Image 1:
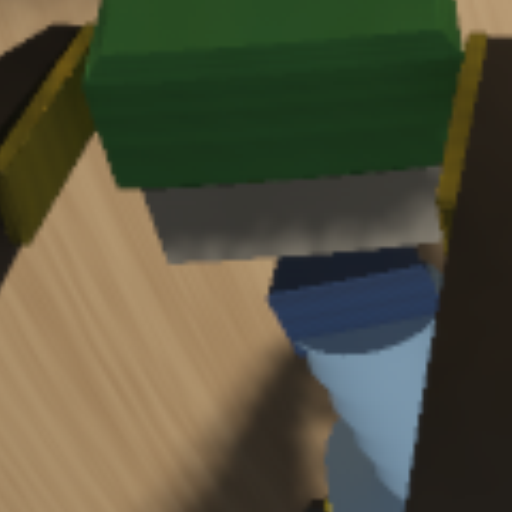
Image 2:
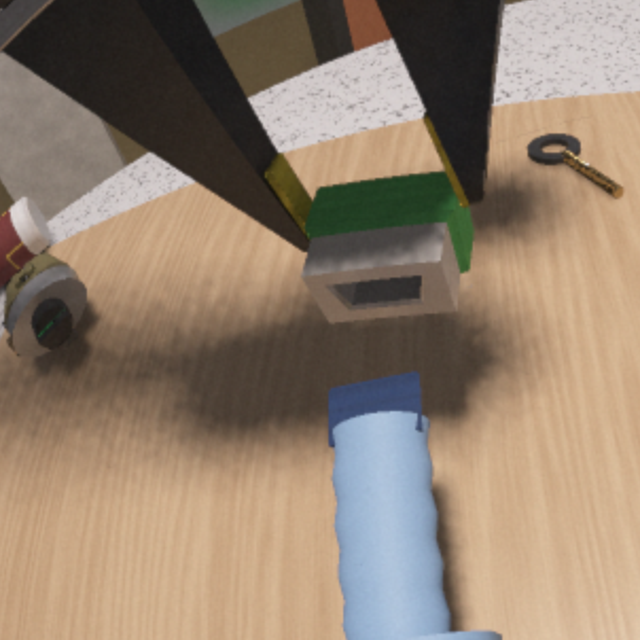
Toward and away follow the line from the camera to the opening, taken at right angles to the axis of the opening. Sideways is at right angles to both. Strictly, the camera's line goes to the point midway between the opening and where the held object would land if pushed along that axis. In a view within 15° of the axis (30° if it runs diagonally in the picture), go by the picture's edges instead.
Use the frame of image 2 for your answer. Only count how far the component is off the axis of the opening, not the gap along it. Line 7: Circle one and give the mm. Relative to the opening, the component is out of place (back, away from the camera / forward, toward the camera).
Back, away from the camera, 6 mm
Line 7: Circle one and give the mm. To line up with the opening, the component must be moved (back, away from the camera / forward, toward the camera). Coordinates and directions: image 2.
Forward, toward the camera, 6 mm
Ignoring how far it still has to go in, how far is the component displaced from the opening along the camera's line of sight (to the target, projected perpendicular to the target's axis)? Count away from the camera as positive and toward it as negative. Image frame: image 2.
+6 mm
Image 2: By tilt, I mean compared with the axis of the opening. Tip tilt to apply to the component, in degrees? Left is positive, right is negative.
-7.7°
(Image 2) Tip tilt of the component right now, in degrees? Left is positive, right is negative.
+7.7°
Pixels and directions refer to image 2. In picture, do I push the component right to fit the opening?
No
